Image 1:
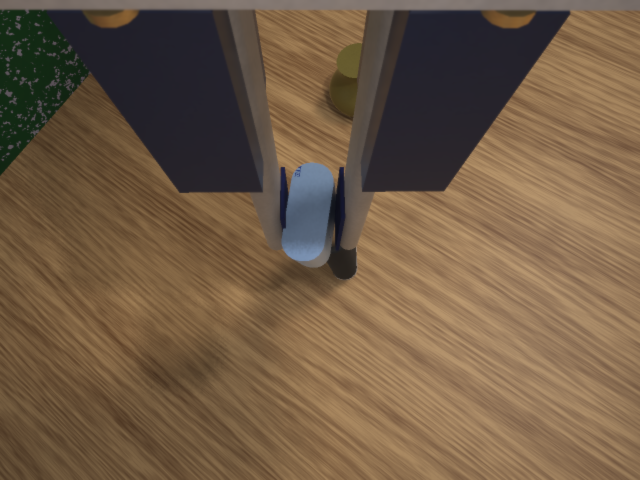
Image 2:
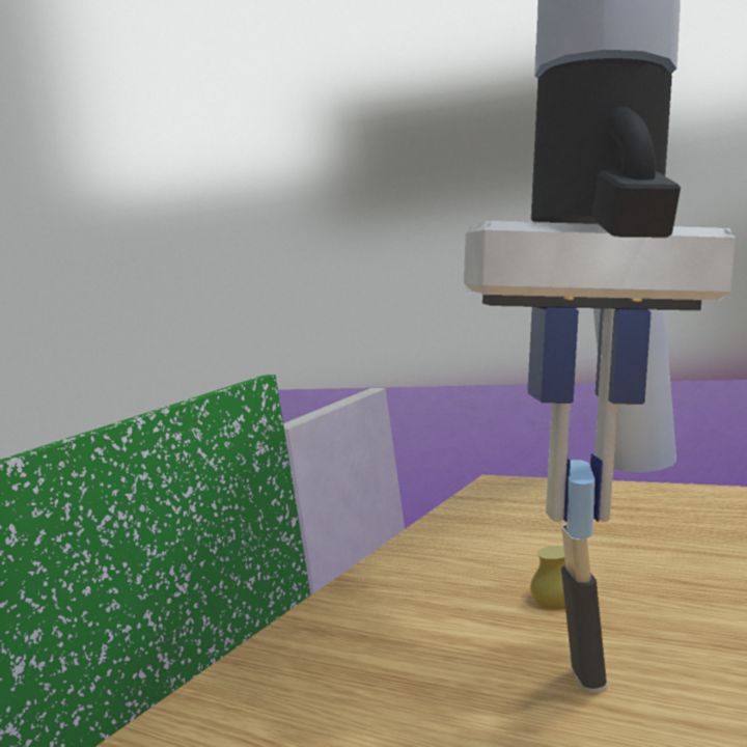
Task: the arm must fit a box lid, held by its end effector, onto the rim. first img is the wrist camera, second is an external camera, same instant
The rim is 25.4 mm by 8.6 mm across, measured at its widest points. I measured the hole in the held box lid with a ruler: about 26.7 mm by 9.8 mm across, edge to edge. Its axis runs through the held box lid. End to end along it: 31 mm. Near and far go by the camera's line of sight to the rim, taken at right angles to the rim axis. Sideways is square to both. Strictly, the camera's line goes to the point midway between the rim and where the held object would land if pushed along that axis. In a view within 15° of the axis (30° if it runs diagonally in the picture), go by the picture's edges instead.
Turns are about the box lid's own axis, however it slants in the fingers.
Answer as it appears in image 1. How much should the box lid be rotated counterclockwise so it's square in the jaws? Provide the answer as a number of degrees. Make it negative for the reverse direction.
+9
